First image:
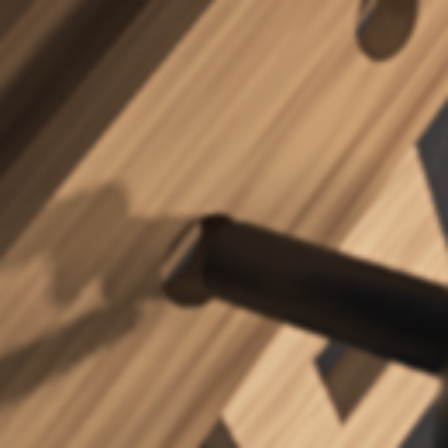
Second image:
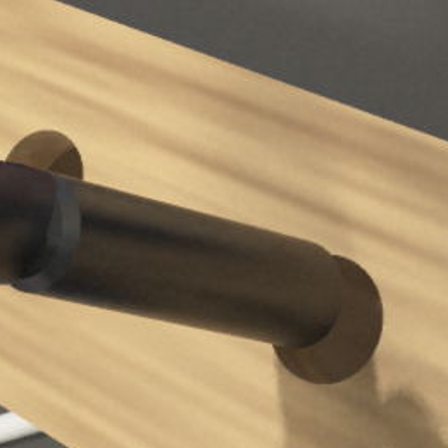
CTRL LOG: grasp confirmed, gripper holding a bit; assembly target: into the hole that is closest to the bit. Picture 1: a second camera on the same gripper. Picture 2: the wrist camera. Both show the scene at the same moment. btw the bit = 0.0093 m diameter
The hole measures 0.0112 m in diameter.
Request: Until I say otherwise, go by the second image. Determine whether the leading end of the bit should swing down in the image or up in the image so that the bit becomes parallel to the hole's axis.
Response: down
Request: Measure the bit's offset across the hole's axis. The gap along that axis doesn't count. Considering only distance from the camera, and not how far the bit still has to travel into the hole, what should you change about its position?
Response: Move it closer to the camera
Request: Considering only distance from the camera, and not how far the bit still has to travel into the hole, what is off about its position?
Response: It is too far from the camera
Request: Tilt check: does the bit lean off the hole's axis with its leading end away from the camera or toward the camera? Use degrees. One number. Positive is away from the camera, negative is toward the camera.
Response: -5
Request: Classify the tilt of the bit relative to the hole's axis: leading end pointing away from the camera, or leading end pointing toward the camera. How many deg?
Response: toward, 5°
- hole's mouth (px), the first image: (203,261)
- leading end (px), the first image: (229,259)
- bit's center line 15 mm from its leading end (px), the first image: (335,295)
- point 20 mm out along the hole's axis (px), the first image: (344,328)
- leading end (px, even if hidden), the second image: (304,295)
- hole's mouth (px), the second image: (324,318)
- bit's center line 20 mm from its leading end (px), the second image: (151,258)
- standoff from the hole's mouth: 2 mm
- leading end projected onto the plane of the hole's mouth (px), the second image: (314,298)
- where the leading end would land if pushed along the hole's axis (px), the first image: (218,254)
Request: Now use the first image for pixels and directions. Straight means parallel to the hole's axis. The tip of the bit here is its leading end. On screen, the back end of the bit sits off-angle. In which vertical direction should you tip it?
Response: Down
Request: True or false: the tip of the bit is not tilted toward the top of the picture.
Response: True
